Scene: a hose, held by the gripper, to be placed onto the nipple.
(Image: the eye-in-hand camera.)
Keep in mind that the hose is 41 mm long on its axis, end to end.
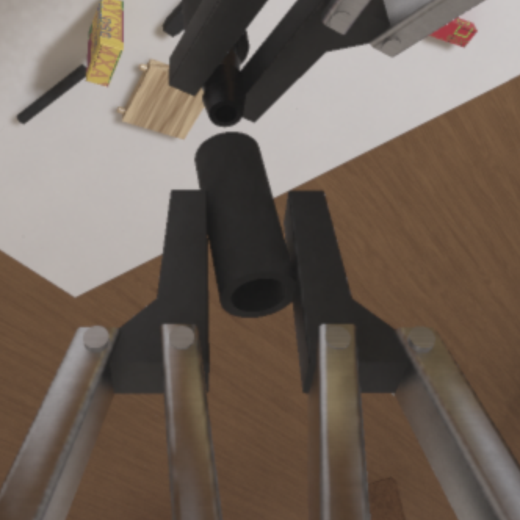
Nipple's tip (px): (225, 114)
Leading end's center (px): (227, 155)
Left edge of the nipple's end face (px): (208, 116)
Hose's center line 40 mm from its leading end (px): (257, 290)
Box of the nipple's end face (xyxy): [208, 100, 243, 127]
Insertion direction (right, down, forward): [-0.07, -0.73, 0.68]
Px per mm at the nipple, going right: 4.1
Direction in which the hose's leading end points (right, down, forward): [-0.14, -0.72, 0.68]
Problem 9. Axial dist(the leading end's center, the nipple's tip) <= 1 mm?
No
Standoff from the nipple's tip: 10 mm
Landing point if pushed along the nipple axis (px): (223, 128)
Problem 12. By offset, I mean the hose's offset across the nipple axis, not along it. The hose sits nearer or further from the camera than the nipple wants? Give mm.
Further, 4 mm.
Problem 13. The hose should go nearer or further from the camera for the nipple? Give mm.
Nearer, 4 mm.
